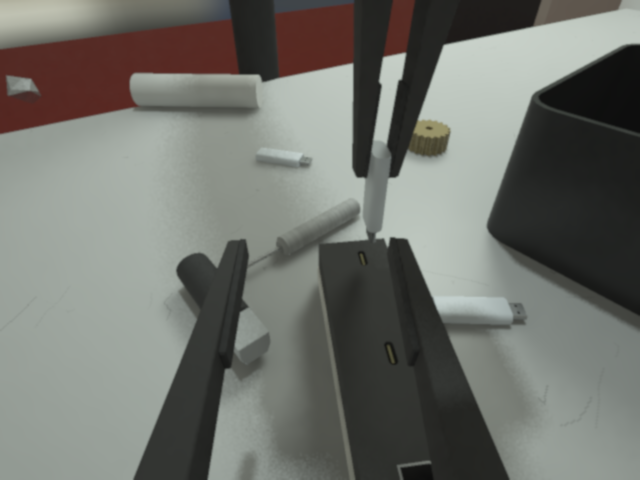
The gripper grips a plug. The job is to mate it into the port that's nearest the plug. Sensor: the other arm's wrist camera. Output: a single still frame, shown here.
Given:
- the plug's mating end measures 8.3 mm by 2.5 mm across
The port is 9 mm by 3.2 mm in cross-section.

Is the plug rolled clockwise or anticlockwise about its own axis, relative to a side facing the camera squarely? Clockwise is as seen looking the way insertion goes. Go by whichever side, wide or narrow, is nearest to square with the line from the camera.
Anticlockwise
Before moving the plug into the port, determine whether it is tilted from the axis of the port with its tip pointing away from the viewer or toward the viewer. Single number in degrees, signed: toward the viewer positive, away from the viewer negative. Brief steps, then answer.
If it were straight, the plug would be seen about 50° from end-on
It's seen about 50° from end-on
Its back end leans 50 - 50 = 0°
Answer: 0
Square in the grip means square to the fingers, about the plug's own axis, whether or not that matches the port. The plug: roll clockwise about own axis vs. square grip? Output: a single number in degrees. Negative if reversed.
-1
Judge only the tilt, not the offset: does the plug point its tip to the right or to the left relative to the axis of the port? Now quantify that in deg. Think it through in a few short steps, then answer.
Tip at (370, 236)
30 mm back along its center line: (377, 171)
If it were straight, that would be at (377, 171)
The difference has a component of 0.0 px to the left
At about 2.9 px/mm, that's 0.0 / 2.9 = 0.0 mm
Its back end leans asin(0.0 / 30) = 0° that way
Answer: 0°
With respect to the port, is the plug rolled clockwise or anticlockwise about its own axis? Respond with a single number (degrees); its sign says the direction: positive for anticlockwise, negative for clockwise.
1
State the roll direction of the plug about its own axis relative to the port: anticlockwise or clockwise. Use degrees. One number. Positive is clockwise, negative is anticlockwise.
-1
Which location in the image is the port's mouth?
(362, 257)
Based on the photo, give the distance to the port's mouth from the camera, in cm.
16.2 cm
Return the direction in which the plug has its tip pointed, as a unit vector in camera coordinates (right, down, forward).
[0.01, 0.75, 0.66]
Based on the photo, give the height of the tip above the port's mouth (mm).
11.6 mm
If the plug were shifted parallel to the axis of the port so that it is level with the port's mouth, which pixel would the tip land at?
(368, 257)
